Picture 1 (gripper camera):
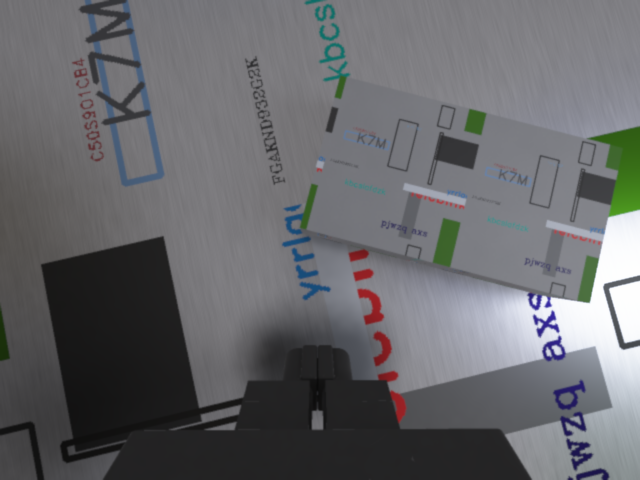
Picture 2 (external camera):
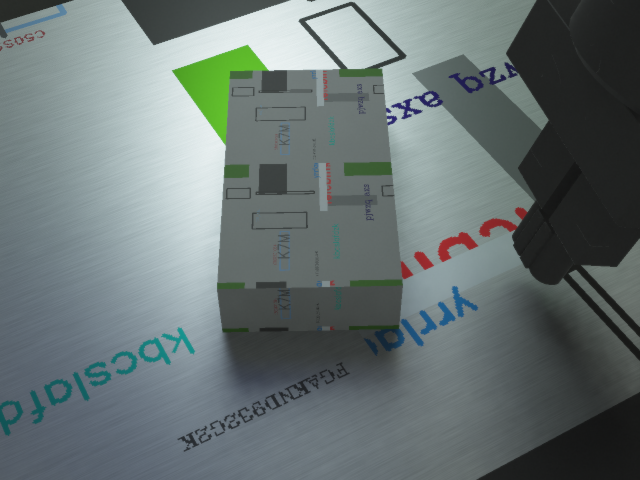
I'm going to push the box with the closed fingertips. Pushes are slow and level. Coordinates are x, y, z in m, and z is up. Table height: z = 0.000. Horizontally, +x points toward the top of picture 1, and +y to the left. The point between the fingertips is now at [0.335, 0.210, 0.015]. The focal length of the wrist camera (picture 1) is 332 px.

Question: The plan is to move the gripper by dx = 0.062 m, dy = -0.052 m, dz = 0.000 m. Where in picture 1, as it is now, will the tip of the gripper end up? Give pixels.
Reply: [433, 219]

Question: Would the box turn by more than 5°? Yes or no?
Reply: No

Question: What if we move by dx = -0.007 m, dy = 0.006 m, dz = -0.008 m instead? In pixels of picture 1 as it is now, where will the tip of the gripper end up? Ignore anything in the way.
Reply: [304, 370]

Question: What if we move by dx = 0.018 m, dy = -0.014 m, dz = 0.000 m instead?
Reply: [349, 319]
